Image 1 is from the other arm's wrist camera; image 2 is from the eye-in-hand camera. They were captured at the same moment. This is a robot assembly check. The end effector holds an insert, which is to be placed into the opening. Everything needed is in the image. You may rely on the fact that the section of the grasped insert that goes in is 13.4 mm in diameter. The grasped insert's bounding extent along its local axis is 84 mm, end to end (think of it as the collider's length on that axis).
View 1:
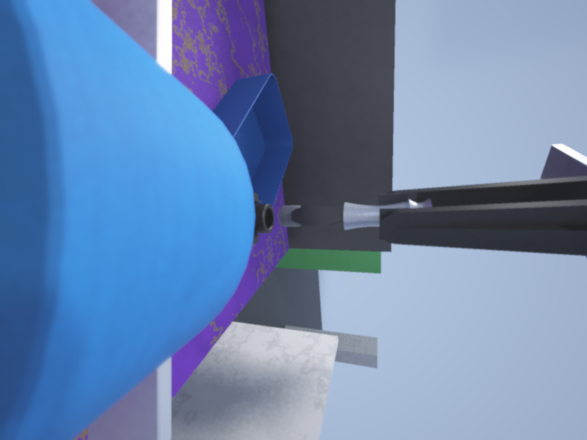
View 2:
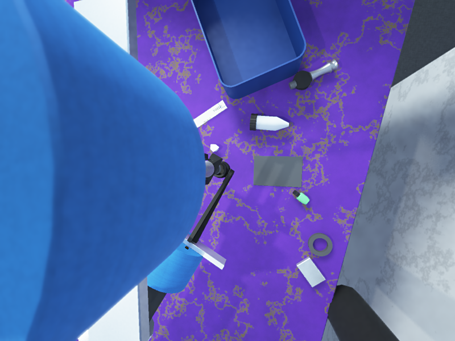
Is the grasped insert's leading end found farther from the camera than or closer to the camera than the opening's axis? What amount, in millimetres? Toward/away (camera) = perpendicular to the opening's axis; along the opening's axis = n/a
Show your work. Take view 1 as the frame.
View 1: leading end at (283, 216), opening at (269, 218)
View 2: leading end at (215, 168), opening at (218, 169)
Let g be the gap along the axis, d the offset away from view 1's camera, and s the offset downward in view 1
s ≈ -1.5 mm
In view 1 it looks 8.9 mm out along the axis: 0.92 g + 0.39 d = 8.9
In view 2 it looks -1.2 mm across the axis (down is positive): -0.84 d + 0.54 s = -1.2
Solving: g = 9.5 mm, d = 0.5 mm
Answer: Farther, 0.5 mm
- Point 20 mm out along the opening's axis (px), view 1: (298, 218)
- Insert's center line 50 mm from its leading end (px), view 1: (363, 216)
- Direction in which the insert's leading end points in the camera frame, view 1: [-0.95, 0.00, 0.30]
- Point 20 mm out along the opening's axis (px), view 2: (214, 169)
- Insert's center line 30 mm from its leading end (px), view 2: (208, 169)
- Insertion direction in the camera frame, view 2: [0.19, -0.01, 0.98]
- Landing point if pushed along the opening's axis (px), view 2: (217, 168)
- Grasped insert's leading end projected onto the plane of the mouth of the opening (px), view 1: (269, 216)
